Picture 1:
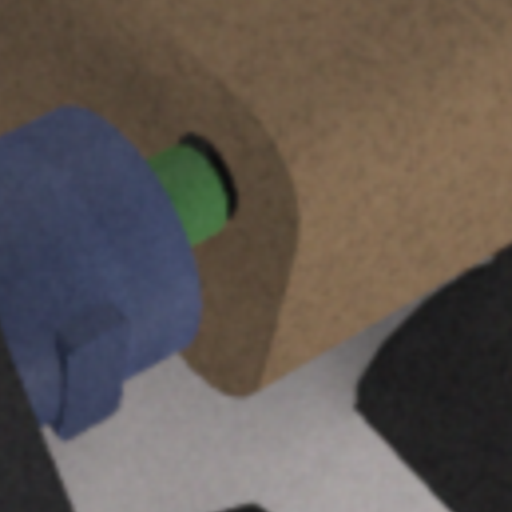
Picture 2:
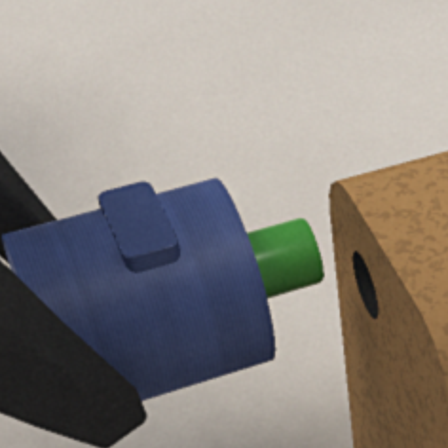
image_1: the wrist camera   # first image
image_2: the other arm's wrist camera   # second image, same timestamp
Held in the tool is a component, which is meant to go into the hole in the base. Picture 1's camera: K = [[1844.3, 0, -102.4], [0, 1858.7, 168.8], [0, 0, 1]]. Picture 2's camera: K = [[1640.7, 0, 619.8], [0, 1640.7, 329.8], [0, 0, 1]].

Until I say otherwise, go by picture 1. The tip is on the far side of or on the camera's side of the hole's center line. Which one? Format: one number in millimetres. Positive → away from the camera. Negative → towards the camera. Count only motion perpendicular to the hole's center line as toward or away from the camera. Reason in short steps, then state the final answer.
Picture 1: tip at x=197, y=187, hole at x=206, y=176
Picture 2: tip at x=312, y=249, hole at x=365, y=285
Let g be the gap along the axis, d the offset away from picture 1's camera, and s the offset downward in picture 1
s ≈ 0.4 mm
In picture 1 it looks 1.0 mm out along the axis: 0.88 g + 0.48 d = 1.0
In picture 2 it looks -5.2 mm across the axis (down is positive): 0.96 d - 0.28 s = -5.2
Solving: g = 4.0 mm, d = -5.3 mm
=> -5.3

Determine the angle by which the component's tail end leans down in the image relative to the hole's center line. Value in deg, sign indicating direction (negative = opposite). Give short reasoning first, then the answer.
Tip at x=197, y=187
10 mm back along its center line: x=90, y=243
If it were straight, that would be at x=90, y=244
The difference has a component of 1.3 px up in the image
At about 13.72 px/mm, that's 1.3 / 13.72 = 0.1 mm
Its tail end leans asin(0.1 / 10) = 1° that way, so its tip points down in the image
=> -1
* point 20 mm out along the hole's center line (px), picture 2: x=180, y=339
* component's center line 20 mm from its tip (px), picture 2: x=125, y=304
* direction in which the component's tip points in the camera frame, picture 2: [0.89, -0.29, 0.35]
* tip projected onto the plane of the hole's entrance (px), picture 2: x=349, y=239
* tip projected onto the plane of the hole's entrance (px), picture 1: x=239, y=165
